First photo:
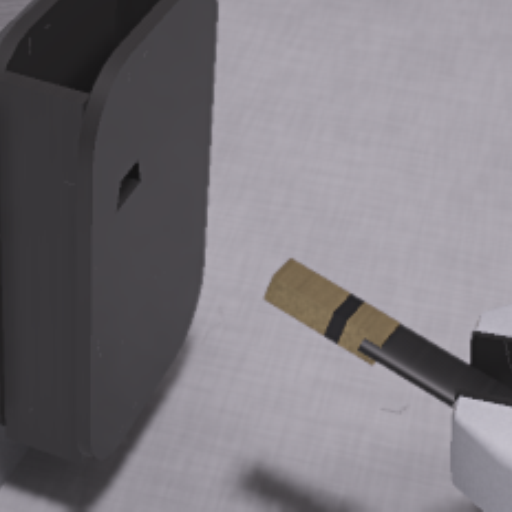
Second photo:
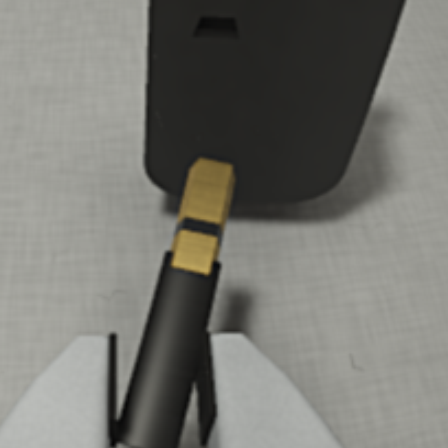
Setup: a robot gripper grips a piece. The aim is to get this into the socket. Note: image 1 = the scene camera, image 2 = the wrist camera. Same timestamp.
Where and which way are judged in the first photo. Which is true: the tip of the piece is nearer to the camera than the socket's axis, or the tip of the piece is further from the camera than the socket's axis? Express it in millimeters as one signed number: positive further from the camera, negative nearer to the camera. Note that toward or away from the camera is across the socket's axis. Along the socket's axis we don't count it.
+6.6

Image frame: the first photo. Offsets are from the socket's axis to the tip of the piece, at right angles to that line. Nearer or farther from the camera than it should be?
farther

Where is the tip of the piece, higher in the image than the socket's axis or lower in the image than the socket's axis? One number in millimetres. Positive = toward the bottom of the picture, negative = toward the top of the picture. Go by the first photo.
+7.4

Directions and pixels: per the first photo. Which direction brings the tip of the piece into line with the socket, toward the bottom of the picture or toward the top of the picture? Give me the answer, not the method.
up

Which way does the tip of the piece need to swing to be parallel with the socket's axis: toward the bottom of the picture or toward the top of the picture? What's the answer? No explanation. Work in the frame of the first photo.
down

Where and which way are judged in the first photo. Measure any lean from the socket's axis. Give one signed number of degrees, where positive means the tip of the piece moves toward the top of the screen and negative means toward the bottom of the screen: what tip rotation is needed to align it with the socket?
-13

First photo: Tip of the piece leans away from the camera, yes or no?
Yes

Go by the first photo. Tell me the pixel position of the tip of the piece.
[278, 276]

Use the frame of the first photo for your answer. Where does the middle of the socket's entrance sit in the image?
[128, 183]

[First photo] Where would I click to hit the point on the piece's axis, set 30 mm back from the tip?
[437, 371]

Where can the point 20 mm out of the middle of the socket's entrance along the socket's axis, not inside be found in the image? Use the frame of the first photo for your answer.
[239, 216]

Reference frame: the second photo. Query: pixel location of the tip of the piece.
[214, 167]

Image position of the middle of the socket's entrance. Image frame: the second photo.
[216, 27]

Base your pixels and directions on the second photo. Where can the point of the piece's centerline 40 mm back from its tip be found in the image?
[161, 382]

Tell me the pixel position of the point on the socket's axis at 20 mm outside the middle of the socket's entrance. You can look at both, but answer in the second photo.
[218, 100]

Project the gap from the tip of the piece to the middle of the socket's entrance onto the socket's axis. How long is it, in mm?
27.3 mm

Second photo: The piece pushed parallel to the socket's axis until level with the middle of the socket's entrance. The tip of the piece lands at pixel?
[213, 63]

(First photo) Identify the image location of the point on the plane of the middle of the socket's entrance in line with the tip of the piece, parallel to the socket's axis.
[128, 229]
